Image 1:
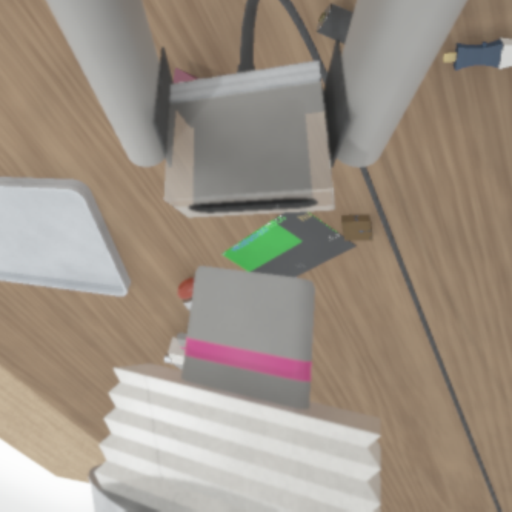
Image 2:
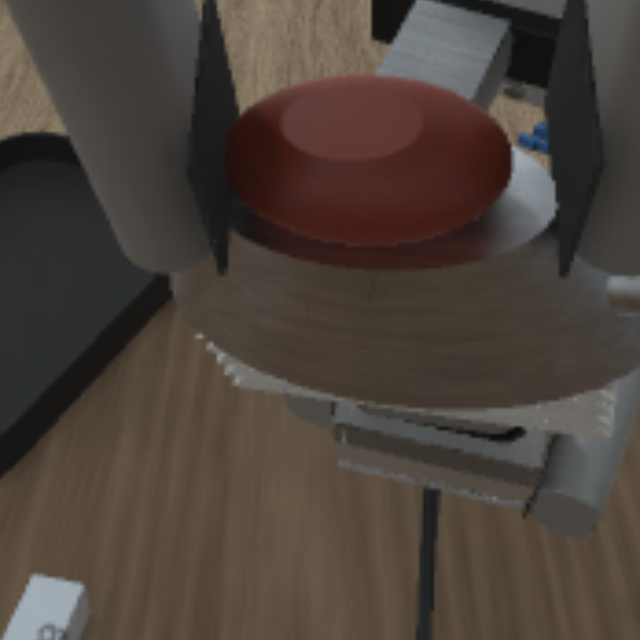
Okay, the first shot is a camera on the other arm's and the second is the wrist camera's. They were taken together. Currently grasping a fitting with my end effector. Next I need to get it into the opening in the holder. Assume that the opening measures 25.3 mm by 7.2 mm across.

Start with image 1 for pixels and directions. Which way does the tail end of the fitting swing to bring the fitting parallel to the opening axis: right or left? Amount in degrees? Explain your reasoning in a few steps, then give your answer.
Leading end at (253,273)
30 mm back along its center line: (237,439)
If it were straight, that would be at (258,443)
The difference has a component of 20.9 px left
At about 5.5 px/mm, that's 20.9 / 5.5 = 3.8 mm
Its tail end leans asin(3.8 / 30) = 7° that way, so its leading end points right
Answer: 7° right

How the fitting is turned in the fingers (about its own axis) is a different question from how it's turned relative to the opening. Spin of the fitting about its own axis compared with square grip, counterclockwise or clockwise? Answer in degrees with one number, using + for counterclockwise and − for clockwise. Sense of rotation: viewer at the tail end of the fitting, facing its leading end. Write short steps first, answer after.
Across its leading end, its midline runs from (200,267) to (311,281)
Square in the fingers, that would run from (204,268) to (309,280)
So it's rolled about 9° clockwise
Answer: -9

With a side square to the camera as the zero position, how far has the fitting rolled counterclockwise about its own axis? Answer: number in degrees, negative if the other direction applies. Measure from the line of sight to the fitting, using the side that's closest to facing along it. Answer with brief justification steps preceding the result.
Across its leading end, its midline runs from (200,267) to (311,281)
Square to the camera, that would run from (197,265) to (311,282)
So it's rolled about 14° counterclockwise
Answer: 14

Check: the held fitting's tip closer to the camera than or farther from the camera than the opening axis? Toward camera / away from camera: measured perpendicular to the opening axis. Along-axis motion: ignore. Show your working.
Image 1: leading end at (253,273), opening at (250,205)
Image 2: leading end at (435,404), opening at (443,402)
Let g be the gap along the axis, d the offset away from image 1's camera, and s the offset to the right in image 1
s ≈ 0.1 mm
In image 1 it looks 14.0 mm out along the axis: 0.97 g + 0.25 d = 14.0
In image 2 it looks -0.5 mm out along the axis: 0.3 g - 0.93 d - 0.22 s = -0.5
Solving: g = 13.2 mm, d = 4.8 mm
Answer: farther

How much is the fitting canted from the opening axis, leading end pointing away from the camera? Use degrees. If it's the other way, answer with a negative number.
-2
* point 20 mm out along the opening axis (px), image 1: (253,307)
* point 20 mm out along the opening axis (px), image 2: (448,360)
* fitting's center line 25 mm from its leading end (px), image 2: (416,342)
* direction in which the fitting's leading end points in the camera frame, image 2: [0.30, 0.47, 0.83]
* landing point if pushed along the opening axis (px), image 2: (432,429)
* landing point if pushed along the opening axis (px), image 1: (251,211)
